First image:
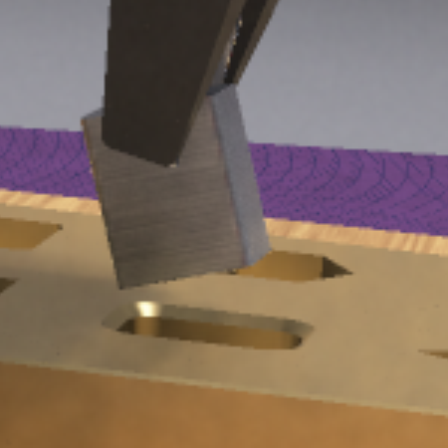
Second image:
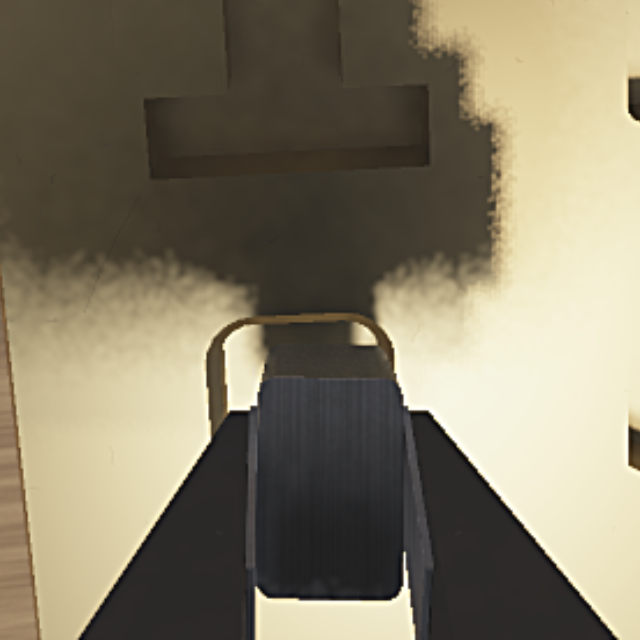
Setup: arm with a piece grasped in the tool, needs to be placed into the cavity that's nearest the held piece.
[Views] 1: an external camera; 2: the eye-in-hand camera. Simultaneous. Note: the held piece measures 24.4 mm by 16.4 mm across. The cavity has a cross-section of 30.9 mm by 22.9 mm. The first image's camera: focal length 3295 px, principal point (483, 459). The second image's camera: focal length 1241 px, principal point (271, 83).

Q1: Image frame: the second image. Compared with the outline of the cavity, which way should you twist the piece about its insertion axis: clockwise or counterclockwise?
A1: Twist it counterclockwise.
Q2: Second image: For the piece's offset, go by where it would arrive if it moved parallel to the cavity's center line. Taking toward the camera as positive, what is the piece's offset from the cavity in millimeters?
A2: 3.7 mm
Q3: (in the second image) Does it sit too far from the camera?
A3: No.
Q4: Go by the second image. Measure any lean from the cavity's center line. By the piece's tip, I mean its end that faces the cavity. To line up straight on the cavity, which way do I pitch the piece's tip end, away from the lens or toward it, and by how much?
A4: Toward the lens, 17.1°
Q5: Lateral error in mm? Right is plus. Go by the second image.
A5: 3.1 mm
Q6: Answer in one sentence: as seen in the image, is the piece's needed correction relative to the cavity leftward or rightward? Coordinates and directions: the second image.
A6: Its needed correction is leftward.
